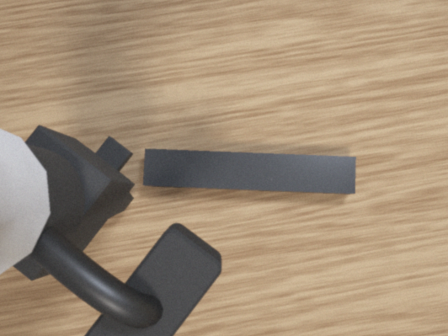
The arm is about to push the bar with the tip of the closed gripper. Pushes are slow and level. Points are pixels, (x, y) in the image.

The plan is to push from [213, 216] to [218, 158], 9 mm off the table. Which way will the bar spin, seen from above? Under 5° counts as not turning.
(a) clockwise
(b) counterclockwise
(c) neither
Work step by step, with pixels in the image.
In the image, it goes mostly up.
The center of mass is at [249, 172].
The push's line passes left of the center of mass.
Pushing up, left of the center of mass, turns it clockwise.
Answer: a
